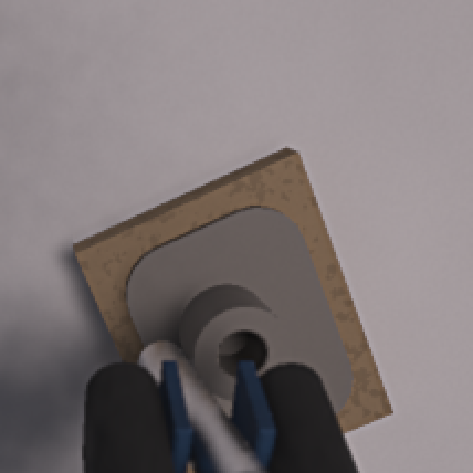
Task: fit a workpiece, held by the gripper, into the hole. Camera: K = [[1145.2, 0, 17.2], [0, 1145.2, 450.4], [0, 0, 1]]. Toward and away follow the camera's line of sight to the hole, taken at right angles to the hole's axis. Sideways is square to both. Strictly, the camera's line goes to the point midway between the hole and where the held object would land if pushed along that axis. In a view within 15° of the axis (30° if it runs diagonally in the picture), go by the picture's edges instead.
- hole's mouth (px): (243, 355)
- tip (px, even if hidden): (160, 363)
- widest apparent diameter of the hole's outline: 50 px
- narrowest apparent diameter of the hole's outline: 46 px
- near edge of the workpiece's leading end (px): (151, 346)
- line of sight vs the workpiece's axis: 20°
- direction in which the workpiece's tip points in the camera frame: [-0.07, -0.37, 0.93]
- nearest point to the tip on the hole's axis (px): (244, 357)
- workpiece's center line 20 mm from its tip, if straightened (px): (177, 400)
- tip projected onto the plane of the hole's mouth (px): (159, 360)
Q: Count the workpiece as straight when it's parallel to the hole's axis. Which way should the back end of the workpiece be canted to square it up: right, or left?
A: It should be canted left.
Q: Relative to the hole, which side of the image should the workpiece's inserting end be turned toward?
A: Right
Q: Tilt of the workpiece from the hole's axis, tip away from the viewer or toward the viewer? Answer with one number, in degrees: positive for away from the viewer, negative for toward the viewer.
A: -3
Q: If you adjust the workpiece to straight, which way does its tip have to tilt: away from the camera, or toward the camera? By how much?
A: Away from the camera, 3 degrees
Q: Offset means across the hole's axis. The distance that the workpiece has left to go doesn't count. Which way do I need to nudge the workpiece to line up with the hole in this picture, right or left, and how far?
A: Right, 12.1 mm
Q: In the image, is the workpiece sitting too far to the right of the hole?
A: No
